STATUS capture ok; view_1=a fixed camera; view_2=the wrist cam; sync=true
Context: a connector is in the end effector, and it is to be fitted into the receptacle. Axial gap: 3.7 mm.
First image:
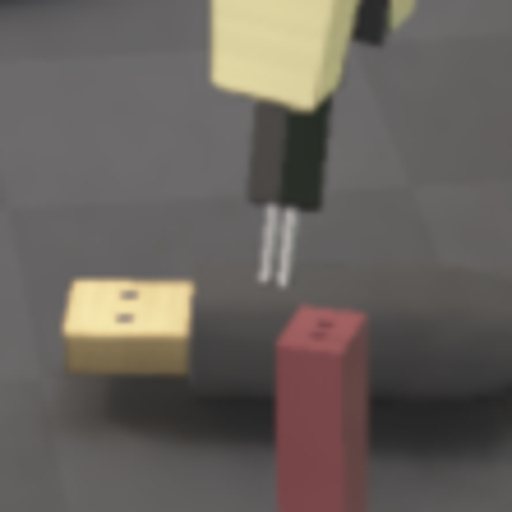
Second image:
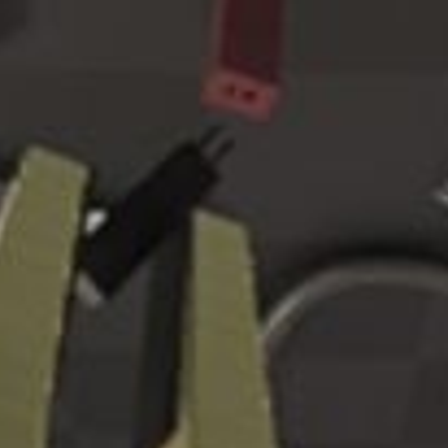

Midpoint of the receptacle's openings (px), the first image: (321, 329)
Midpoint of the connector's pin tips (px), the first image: (276, 283)
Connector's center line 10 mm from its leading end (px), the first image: (287, 167)
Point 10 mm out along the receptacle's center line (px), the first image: (320, 221)
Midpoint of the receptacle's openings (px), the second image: (240, 93)
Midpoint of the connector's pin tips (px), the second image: (226, 134)
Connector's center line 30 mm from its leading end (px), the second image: (86, 278)
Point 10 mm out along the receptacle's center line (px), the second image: (235, 150)
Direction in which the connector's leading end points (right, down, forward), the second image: [0.46, -0.45, 0.77]
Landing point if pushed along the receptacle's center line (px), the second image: (228, 113)
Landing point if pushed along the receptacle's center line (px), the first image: (276, 323)

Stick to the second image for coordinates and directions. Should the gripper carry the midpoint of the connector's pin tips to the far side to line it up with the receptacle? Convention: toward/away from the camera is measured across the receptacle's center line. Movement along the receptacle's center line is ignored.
No

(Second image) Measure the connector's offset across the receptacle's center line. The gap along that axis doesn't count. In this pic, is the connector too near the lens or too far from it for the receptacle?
Too far

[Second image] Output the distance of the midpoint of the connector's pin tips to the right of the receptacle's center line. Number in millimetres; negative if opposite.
-1.3

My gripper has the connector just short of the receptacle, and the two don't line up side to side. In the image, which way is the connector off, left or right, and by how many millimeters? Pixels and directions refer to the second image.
Left, 1.3 mm

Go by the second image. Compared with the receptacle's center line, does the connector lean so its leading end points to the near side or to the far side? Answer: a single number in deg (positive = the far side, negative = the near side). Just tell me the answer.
8

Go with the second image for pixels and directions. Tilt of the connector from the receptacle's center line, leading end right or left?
Right

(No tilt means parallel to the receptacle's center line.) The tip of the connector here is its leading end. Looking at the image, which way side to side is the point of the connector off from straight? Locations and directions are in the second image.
Right

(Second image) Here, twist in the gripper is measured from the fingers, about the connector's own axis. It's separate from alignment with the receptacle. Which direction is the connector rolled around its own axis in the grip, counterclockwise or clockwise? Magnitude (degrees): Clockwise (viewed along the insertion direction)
Unclear from this view: probably between 35° clockwise and 4° counterclockwise. I'd look again from closer, or from another side.

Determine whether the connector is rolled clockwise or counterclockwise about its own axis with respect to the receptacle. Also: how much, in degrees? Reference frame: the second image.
Hard to tell from this view: somewhere between 30° clockwise and 9° counterclockwise. I'd look again from closer, or from another side.

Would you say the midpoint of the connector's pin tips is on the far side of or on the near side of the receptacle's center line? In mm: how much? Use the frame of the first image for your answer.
Far side, 1.2 mm
